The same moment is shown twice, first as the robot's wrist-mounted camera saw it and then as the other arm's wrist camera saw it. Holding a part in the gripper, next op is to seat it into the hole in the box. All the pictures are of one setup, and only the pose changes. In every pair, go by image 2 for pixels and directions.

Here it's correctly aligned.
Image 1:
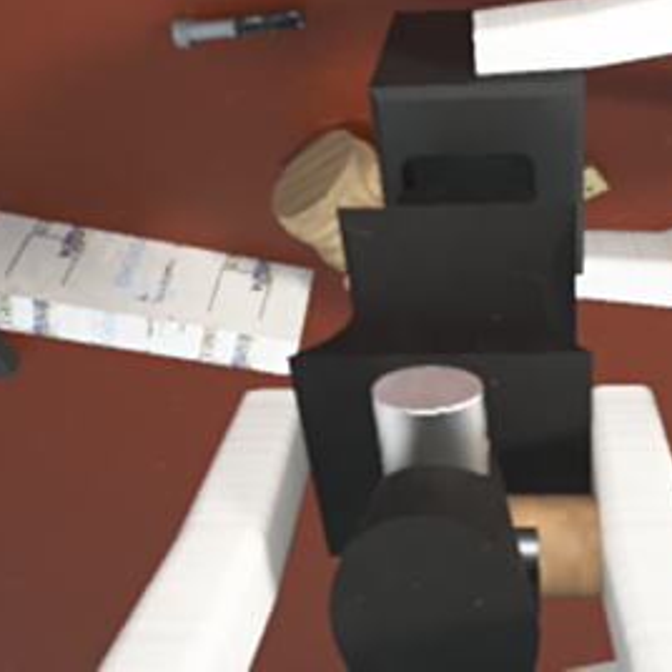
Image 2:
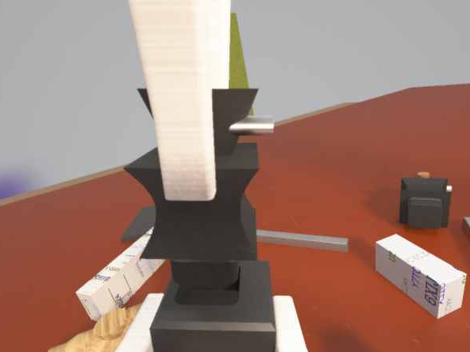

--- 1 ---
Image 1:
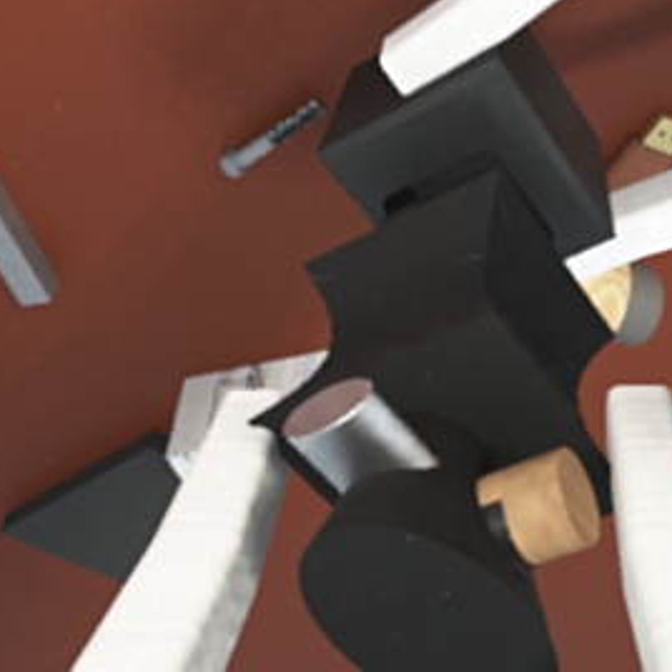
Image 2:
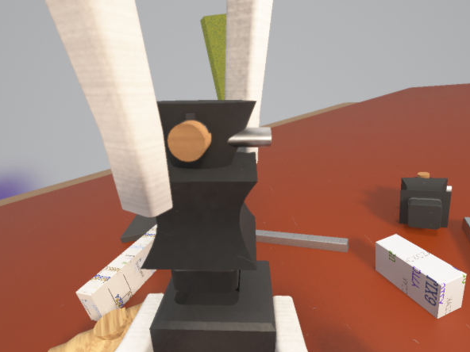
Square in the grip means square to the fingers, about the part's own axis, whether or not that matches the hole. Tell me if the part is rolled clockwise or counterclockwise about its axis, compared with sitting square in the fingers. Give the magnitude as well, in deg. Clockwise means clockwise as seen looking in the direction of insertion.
counterclockwise, 28°

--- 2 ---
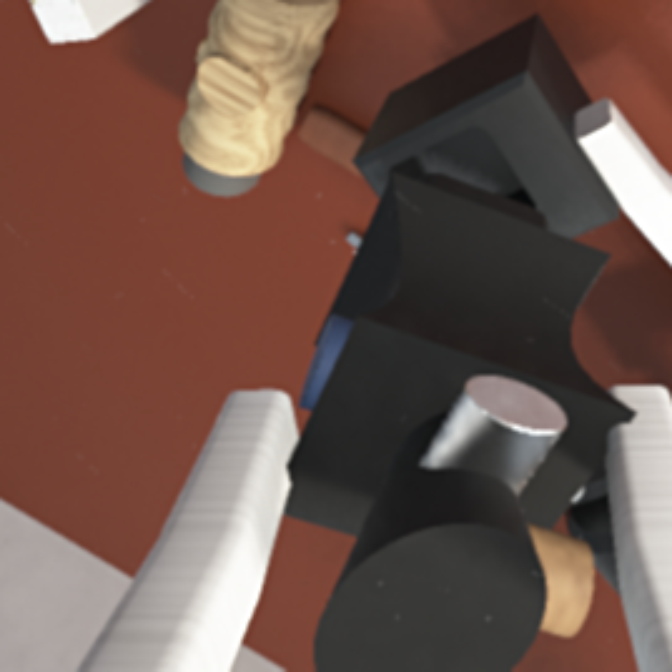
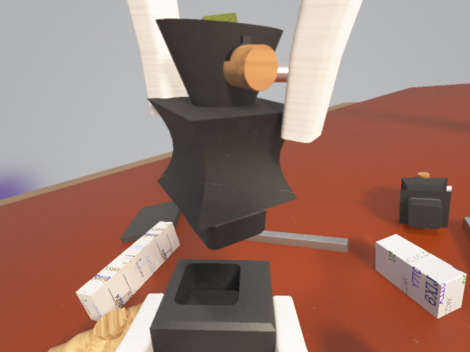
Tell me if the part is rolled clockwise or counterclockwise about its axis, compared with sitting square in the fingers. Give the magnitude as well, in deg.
clockwise, 26°

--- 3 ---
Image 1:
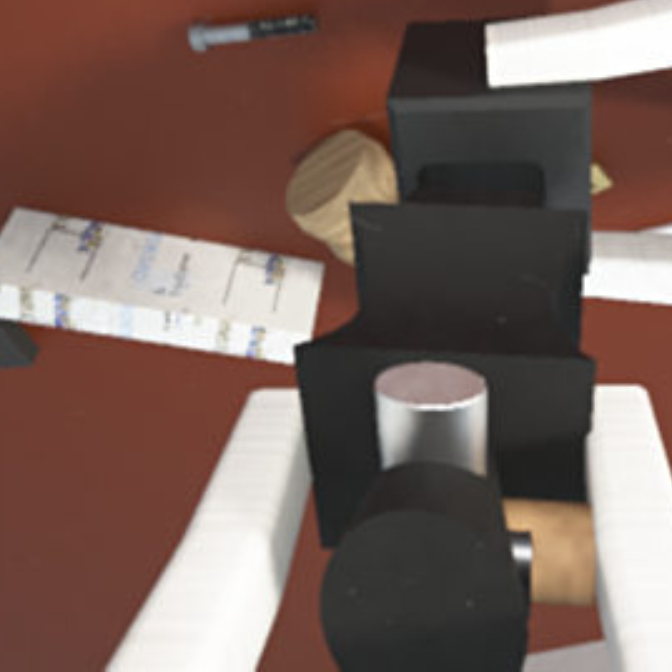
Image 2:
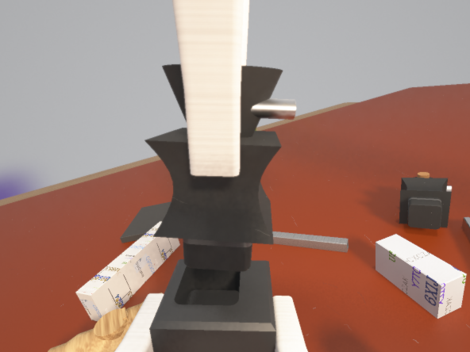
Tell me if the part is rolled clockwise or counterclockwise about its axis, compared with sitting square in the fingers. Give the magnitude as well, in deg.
clockwise, 2°

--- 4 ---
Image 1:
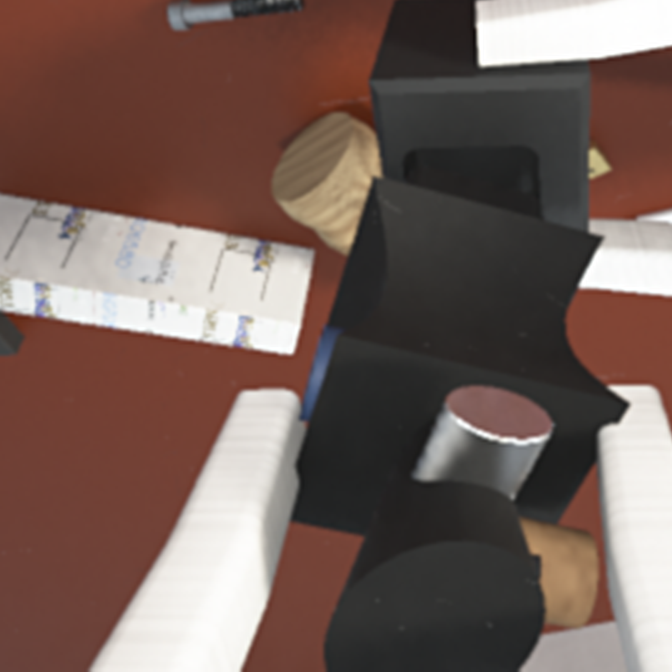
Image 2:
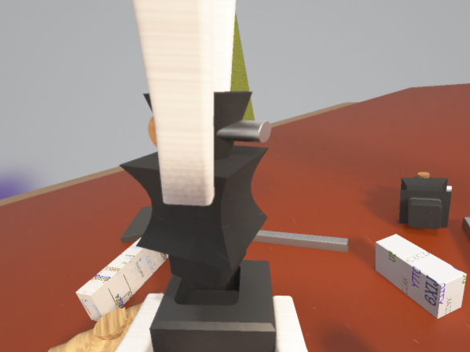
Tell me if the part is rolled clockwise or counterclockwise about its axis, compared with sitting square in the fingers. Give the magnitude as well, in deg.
clockwise, 21°
